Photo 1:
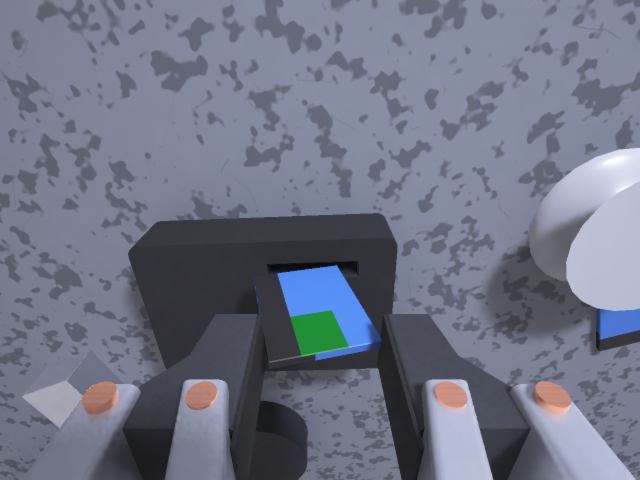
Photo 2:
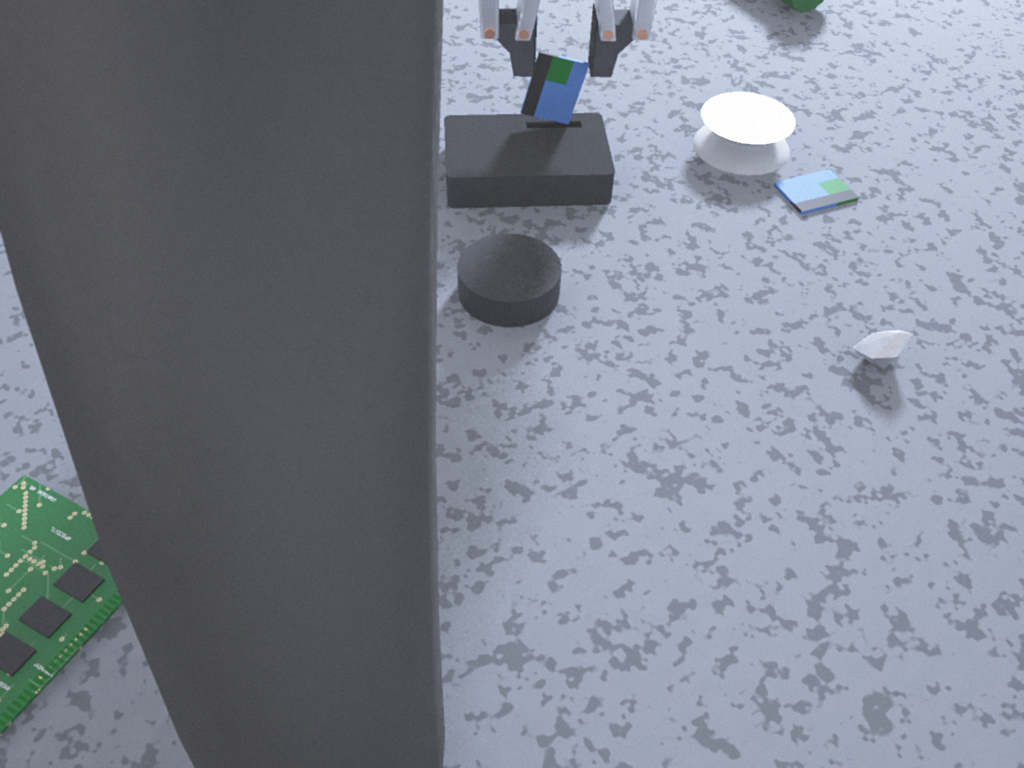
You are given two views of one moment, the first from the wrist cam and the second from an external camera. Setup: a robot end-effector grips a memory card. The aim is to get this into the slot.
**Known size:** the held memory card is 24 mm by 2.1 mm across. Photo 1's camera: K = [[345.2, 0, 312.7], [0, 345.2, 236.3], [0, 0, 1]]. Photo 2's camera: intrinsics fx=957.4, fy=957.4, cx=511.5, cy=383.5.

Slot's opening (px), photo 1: (312, 270)
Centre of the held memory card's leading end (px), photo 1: (296, 273)
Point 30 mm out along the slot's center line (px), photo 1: (311, 346)
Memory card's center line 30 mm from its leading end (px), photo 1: (324, 348)
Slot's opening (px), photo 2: (553, 124)
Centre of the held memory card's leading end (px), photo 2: (544, 118)
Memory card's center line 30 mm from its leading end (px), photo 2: (563, 61)
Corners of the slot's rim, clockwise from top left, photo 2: (526, 122), (580, 121), (581, 126), (526, 127)
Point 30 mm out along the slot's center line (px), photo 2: (557, 67)
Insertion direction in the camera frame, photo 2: [-0.02, 0.67, 0.74]
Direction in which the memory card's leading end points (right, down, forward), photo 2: [-0.26, 0.67, 0.69]
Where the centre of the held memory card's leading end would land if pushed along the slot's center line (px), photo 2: (544, 123)
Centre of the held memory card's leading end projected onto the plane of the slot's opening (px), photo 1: (296, 267)
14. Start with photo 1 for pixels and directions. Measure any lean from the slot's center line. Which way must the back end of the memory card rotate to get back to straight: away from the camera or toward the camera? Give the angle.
Away from the camera, 2°
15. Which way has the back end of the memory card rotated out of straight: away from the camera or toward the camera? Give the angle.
Toward the camera, 2°
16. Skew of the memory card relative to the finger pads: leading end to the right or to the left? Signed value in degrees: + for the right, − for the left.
-14
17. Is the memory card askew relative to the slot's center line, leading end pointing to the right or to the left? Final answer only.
Left
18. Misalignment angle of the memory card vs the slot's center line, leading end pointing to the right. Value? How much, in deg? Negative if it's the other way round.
-14
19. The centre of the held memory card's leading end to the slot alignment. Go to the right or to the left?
Right
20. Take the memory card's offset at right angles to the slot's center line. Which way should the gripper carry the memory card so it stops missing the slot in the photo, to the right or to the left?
It should carry it to the right.
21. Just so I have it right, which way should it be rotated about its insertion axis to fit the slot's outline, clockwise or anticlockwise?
Anticlockwise
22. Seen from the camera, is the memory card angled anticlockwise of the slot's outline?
No
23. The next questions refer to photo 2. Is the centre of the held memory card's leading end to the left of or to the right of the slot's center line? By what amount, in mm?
Left, 5 mm
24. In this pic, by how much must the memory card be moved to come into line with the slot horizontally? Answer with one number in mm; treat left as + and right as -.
-5 mm
